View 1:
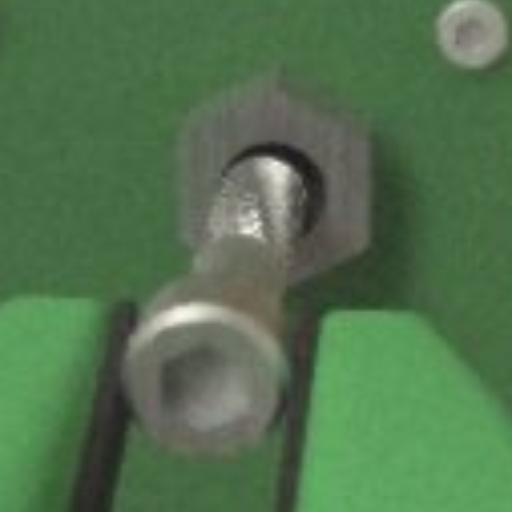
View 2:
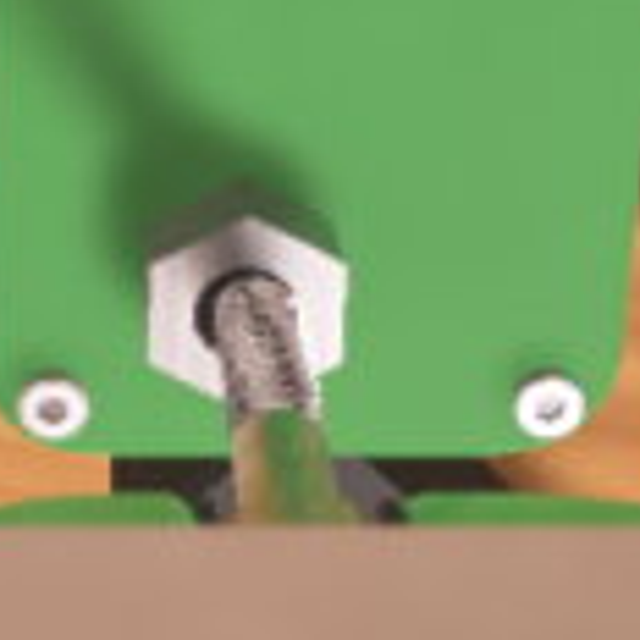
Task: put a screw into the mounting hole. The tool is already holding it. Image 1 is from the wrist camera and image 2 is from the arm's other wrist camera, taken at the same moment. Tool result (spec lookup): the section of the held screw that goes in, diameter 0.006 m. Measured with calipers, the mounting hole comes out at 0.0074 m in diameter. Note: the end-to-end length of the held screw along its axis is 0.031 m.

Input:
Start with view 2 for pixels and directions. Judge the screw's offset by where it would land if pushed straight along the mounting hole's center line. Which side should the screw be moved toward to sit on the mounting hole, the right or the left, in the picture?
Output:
left
